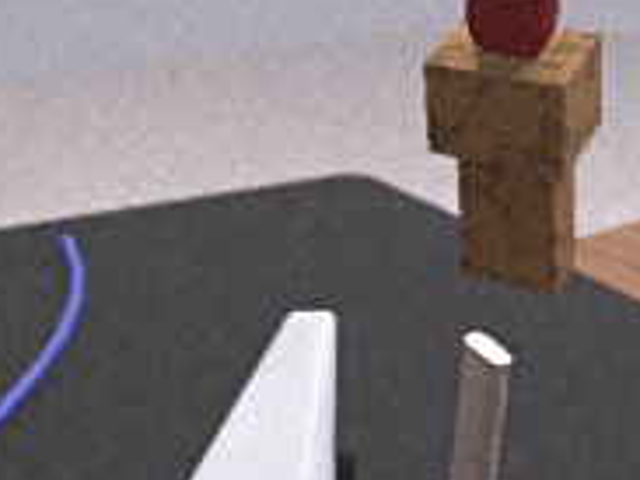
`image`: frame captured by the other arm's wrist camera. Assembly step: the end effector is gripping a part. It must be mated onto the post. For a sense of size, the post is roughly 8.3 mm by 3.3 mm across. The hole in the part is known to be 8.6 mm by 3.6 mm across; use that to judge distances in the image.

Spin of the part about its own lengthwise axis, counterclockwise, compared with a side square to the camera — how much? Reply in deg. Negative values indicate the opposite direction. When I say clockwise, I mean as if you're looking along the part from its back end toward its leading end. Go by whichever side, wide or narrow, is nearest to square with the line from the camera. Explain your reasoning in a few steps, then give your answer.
Across its leading end, its midline runs from (472, 256) to (566, 278)
Square to the camera, that would run from (469, 267) to (568, 267)
So it's rolled about 21° clockwise
Answer: -21
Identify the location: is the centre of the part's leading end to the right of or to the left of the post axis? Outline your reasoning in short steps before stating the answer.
Leading end at (518, 267), post at (488, 348)
Gap along the axis ≈ 12.0 mm
Pushed straight on, it lands at (509, 341)
Its miss has a component of 20.0 px right
Scale that way ≈ 6.93 px/mm
Offset = 20.0 / 6.93 = 2.9 mm
Answer: Right
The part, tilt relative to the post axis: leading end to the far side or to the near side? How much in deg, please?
Far side, 10°
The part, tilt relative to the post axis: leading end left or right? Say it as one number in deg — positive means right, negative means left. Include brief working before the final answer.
Leading end at (518, 267)
30 mm back along its center line: (514, 84)
If it were straight, that would be at (543, 71)
The difference has a component of 27.5 px left
At about 7.36 px/mm, that's 27.5 / 7.36 = 3.7 mm
Its back end leans asin(3.7 / 30) = 7° that way, so its leading end points right
Answer: +7
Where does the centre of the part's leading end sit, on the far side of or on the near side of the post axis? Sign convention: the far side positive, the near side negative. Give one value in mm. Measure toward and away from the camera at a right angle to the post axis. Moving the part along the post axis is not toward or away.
+3.0
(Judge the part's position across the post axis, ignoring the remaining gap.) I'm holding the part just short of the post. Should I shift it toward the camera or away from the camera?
I should shift it toward the camera.
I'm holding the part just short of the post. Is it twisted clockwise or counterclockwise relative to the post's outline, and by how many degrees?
Counterclockwise, 33 degrees.
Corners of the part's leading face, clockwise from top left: (484, 238), (576, 259), (555, 297), (460, 274)
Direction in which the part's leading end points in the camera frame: [0.07, 0.91, 0.40]
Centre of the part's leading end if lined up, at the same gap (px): (497, 273)
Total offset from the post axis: 4.1 mm
